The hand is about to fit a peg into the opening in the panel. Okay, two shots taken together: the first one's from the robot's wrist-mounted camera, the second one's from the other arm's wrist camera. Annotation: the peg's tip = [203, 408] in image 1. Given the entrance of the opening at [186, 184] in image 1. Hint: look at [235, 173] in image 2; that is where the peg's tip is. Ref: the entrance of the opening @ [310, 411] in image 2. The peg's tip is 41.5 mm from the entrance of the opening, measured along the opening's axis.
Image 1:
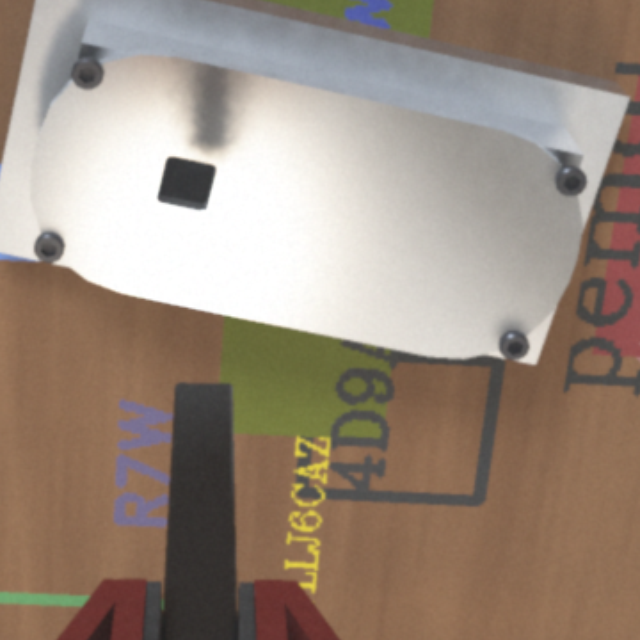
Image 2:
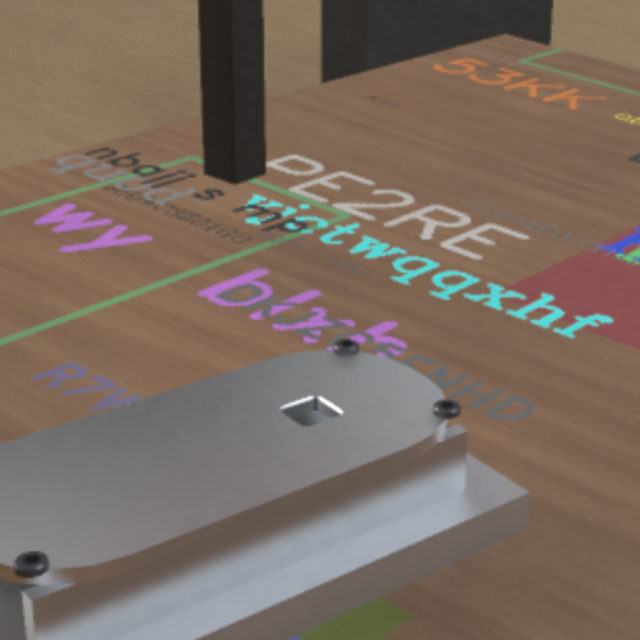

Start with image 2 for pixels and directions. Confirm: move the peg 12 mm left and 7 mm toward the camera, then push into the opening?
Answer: No. That move goes the wrong way. Roll the peg 12° clockwise, as seen from its back end. Shift the peg 12 mm right and 7 mm toward the camera. Then push it straight in.

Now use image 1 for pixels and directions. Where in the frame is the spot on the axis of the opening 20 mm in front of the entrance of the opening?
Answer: [183, 240]

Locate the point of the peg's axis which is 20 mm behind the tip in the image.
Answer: [201, 504]

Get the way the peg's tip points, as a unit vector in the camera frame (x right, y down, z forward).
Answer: [-0.01, -0.31, 0.95]

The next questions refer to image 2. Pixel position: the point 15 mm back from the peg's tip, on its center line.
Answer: [232, 86]

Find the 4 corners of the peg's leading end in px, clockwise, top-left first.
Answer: [201, 173], [235, 162], [268, 173], [235, 185]

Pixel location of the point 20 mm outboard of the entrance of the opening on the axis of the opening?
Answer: [310, 307]

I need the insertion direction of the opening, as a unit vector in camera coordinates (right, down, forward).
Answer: [-0.07, 0.90, 0.42]

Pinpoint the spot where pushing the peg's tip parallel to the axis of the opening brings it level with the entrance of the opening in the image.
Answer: [240, 393]

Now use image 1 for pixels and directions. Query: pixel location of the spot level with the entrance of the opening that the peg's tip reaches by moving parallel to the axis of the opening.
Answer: [205, 263]
